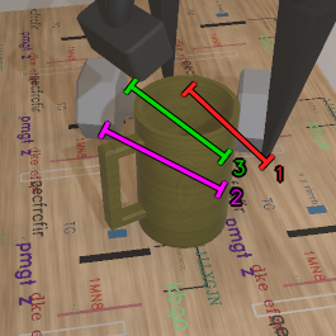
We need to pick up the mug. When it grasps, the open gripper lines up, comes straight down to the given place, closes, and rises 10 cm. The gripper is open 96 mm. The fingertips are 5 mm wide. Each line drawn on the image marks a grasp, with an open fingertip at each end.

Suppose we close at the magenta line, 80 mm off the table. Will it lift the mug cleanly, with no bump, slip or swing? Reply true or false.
true
